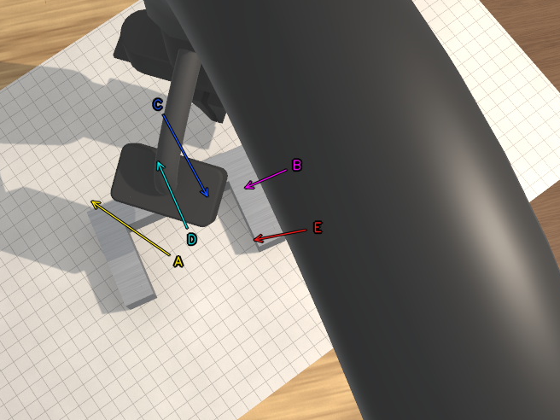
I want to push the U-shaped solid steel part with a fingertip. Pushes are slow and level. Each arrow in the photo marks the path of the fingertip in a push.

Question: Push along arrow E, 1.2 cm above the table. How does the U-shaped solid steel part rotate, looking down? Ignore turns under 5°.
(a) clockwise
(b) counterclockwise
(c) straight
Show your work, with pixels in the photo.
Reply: The push goes from (305, 230) to (255, 239).
In the photo, it goes mostly left.
The center of mass is at (182, 215).
The push's line passes below the center of mass.
Pushing left, below the center of mass, turns it clockwise.
Answer: a
